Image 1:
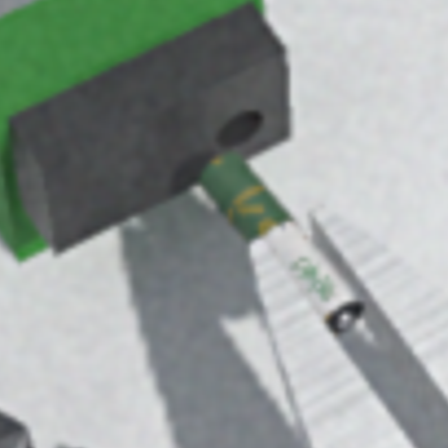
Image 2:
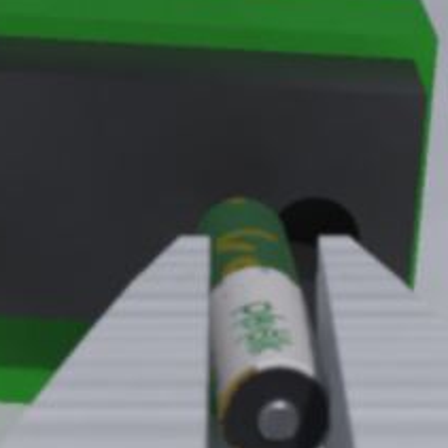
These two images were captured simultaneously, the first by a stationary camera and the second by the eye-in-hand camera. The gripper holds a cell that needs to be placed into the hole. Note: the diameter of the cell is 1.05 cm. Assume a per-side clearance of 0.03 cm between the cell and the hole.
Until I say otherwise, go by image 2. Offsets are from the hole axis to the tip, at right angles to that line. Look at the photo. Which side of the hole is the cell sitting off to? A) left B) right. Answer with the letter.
A
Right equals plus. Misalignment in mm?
-8.8 mm
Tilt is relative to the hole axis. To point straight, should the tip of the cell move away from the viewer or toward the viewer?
toward
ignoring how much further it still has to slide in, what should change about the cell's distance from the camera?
make it farther
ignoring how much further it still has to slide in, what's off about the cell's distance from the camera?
it's too close
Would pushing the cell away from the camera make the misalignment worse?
No
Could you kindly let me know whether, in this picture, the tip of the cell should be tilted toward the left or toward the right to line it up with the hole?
The tip should be tilted toward the right.
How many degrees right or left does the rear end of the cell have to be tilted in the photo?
4.1° left.
